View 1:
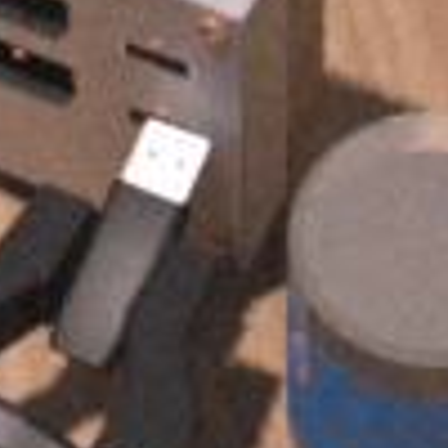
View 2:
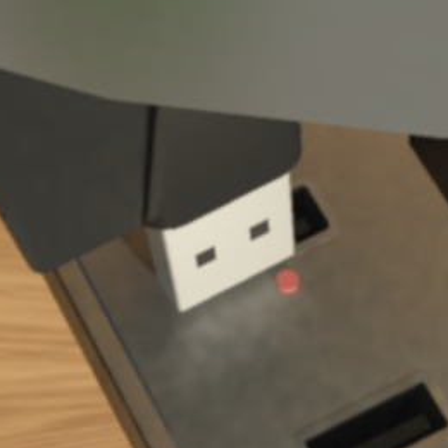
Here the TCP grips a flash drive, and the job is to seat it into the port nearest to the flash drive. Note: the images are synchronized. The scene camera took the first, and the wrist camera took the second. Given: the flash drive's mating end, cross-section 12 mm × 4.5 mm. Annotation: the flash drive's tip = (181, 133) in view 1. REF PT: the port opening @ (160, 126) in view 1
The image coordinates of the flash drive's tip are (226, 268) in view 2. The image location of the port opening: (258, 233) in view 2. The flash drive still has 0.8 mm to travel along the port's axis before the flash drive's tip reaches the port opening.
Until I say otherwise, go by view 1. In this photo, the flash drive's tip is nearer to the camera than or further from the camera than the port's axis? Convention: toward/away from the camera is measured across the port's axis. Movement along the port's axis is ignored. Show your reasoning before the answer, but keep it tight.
View 1: tip at (181, 133), port at (160, 126)
View 2: tip at (226, 268), port at (258, 233)
Let g be the gap along the axis, d the offset away from view 1's camera, and s the offset to the right in view 1
s ≈ 3.8 mm
In view 1 it looks -0.8 mm out along the axis: 0.88 g + 0.47 d = -0.8
In view 2 it looks -3.7 mm out along the axis: 0.43 g + 0.83 d - 0.37 s = -3.7
Solving: g = 0.8 mm, d = -3.2 mm
Answer: Nearer
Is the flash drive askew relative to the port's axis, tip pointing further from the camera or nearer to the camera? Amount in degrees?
18 degrees nearer
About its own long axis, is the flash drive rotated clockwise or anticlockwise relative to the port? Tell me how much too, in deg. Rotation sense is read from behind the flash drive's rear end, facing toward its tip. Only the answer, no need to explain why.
1 degree anticlockwise
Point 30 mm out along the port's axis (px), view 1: (84, 258)
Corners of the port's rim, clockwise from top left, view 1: (128, 105), (192, 131), (193, 147), (129, 121)
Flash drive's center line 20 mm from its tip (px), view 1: (135, 235)
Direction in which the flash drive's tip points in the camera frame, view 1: [0.41, -0.90, 0.13]
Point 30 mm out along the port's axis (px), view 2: (303, 43)
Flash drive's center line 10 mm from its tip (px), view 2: (214, 193)
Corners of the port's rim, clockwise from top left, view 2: (185, 239), (304, 182), (332, 227), (211, 286)
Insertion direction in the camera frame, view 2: [0.03, 0.28, 0.96]
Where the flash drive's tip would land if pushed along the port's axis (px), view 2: (225, 271)
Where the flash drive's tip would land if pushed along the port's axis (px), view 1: (183, 129)
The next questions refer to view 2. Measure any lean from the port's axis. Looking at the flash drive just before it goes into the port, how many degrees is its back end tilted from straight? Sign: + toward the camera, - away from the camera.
-15°
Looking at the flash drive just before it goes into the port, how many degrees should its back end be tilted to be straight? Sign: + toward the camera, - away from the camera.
+15°
